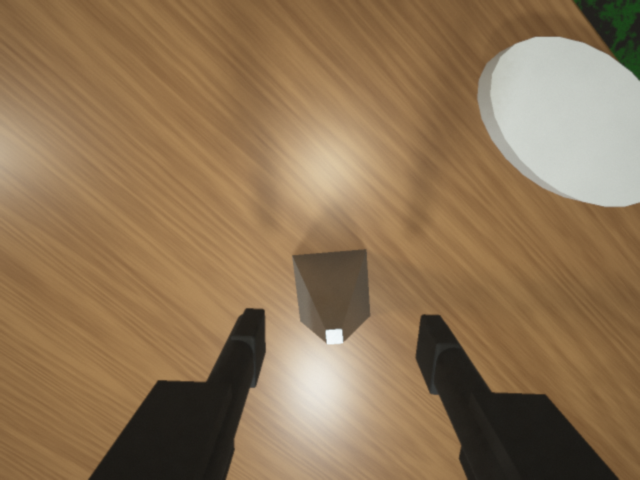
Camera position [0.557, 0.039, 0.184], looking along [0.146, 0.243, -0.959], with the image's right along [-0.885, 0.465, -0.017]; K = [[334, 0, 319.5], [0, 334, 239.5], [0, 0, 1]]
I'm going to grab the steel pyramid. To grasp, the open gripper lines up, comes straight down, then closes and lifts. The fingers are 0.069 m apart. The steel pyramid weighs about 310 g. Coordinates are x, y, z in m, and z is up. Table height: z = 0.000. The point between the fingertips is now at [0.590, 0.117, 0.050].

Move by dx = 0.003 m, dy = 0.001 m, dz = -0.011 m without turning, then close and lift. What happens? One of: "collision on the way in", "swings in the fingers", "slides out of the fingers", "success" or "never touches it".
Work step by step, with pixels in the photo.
Open fingertips: [265, 322] and [406, 327]
Their height above the table: 0.038 m
Way in: clear.
The fingers overlap it by 0.015 m from their tips.
Width at the pads: 0.018 m
Once gripped, the pads press on it about 20° from head-on.
Weight: about 310 g
Center of mass: [332, 298], 0.001 m horizontally from the middle of where it's gripped
The pads can hold that.
Answer: success
